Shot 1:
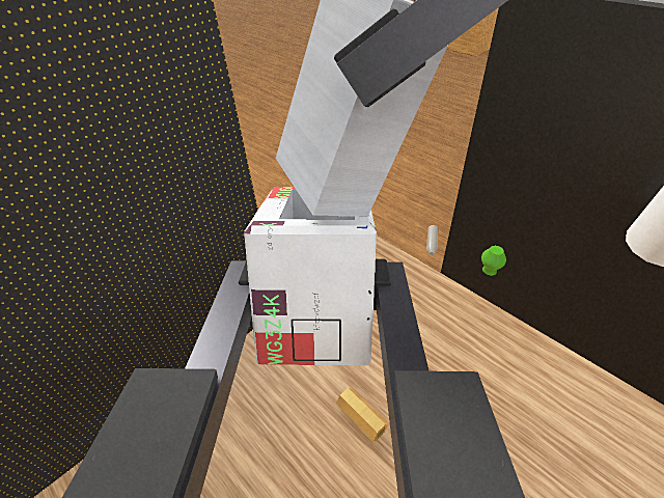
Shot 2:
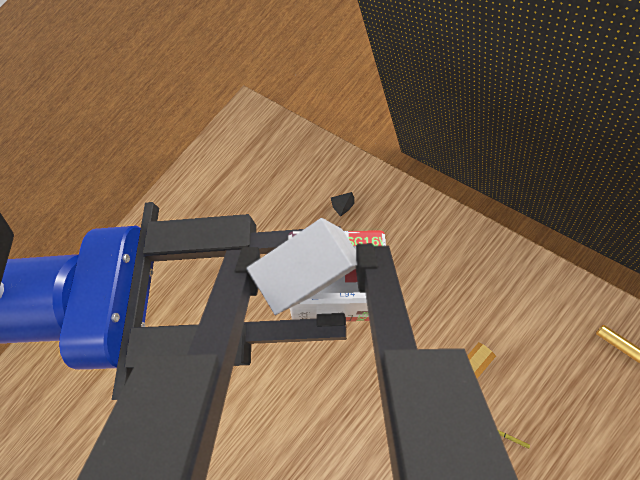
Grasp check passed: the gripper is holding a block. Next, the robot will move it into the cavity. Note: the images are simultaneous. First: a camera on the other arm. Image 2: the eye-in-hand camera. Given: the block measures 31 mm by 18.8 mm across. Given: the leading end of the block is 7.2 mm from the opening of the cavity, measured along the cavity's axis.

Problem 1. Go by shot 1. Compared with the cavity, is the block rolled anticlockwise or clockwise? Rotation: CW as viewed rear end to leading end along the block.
anticlockwise

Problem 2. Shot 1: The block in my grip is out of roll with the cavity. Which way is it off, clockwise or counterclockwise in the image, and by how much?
Counterclockwise, by 30°.
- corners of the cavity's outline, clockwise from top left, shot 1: (291, 189), (355, 189), (359, 219), (278, 219)

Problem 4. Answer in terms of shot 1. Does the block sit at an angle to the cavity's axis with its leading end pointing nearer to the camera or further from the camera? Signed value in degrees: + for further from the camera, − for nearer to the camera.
14
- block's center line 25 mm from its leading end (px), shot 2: (315, 265)
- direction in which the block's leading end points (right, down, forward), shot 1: [-0.33, 0.76, 0.56]
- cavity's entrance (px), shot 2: (340, 269)
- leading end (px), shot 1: (319, 187)
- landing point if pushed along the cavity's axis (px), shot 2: (324, 268)
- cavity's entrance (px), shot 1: (321, 202)
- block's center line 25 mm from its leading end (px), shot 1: (347, 110)
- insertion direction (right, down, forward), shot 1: [0.00, 0.92, 0.38]
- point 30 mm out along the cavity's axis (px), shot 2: (345, 246)
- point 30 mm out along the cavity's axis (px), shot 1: (320, 108)
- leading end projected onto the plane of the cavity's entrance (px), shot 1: (319, 209)

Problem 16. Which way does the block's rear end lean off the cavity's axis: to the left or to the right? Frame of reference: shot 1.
right

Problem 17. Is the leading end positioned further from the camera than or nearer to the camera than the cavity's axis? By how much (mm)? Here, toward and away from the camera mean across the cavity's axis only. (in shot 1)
7.5 mm nearer

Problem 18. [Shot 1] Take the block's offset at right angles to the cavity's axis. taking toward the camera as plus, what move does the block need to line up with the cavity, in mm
-7.5 mm

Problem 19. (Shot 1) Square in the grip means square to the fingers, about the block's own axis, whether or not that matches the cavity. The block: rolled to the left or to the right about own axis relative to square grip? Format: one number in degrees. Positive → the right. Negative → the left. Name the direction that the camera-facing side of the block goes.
31
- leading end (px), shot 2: (325, 263)

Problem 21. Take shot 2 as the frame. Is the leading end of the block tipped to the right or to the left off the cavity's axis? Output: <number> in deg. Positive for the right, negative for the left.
8

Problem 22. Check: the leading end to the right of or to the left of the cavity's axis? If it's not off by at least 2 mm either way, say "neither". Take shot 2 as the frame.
left

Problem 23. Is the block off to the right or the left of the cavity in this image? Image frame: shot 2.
The left
